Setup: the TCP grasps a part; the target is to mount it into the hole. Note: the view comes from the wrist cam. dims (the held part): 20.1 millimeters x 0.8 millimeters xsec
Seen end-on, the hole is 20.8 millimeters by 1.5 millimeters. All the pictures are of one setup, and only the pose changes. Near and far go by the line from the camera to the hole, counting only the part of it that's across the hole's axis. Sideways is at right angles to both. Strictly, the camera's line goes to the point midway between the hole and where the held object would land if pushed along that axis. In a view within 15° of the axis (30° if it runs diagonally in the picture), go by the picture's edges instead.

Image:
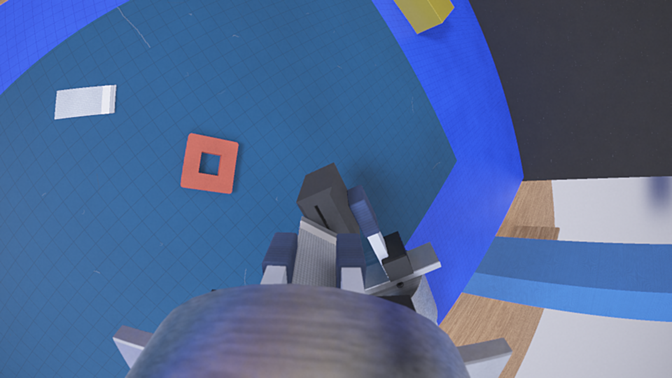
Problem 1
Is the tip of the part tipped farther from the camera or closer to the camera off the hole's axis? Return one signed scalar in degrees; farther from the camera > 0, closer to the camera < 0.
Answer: -3.5
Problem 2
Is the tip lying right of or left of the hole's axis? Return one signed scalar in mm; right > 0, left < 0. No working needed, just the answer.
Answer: -2.6
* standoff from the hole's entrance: 1.3 mm

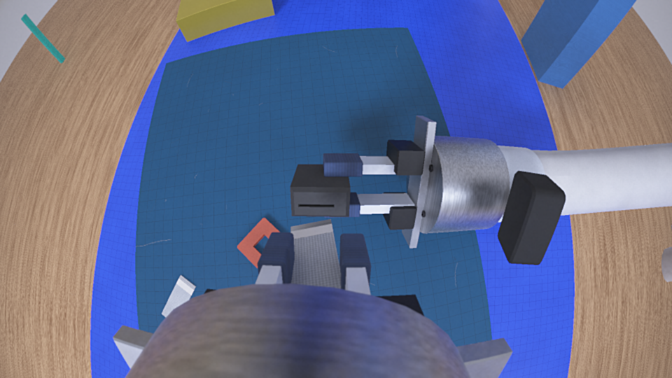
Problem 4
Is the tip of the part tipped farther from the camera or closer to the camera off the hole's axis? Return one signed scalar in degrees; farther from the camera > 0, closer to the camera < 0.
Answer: -4.1
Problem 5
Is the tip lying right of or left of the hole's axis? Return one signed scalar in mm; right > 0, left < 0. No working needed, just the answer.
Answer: -1.8
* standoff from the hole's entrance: 28.2 mm

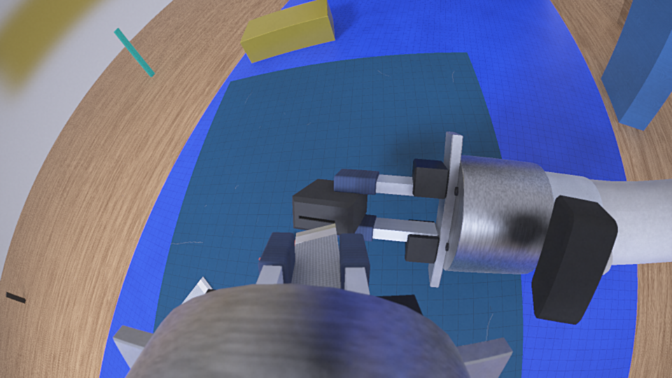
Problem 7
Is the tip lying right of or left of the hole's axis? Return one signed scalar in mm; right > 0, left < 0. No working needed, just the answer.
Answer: 3.0
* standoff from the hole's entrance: 12.7 mm

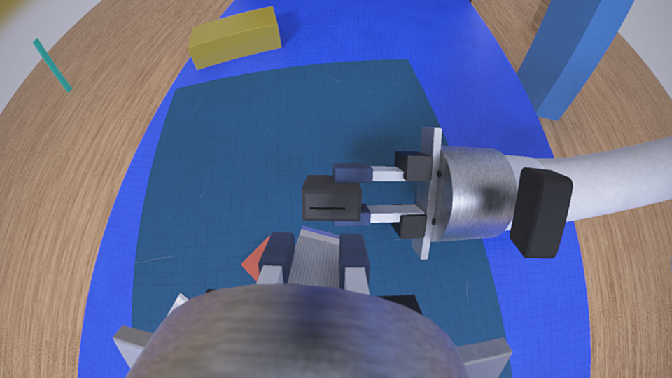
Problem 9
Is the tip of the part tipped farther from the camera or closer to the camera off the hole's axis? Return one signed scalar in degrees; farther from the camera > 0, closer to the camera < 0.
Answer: -3.6
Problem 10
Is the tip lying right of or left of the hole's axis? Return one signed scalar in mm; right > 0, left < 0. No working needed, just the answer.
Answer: -2.4
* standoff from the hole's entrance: 25.9 mm

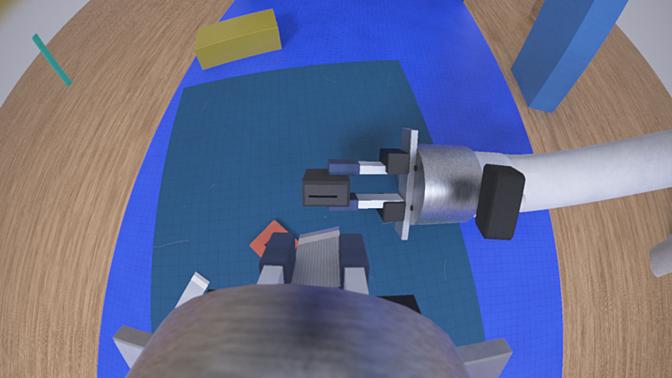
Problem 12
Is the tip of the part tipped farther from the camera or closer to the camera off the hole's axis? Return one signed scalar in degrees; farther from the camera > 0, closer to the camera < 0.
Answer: -0.9
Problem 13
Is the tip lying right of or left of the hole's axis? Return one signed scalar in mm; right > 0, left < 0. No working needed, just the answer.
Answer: -0.6
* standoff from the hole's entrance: 66.8 mm

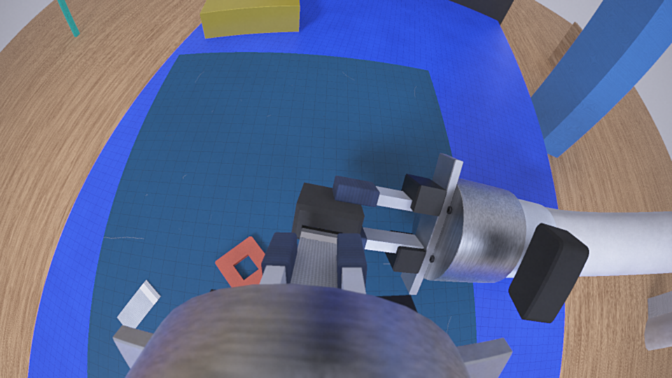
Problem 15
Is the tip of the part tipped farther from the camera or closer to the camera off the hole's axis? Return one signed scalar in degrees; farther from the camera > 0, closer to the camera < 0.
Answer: -0.1
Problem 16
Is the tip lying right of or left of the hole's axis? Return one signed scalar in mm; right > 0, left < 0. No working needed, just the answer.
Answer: -0.1
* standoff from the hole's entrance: 2.3 mm
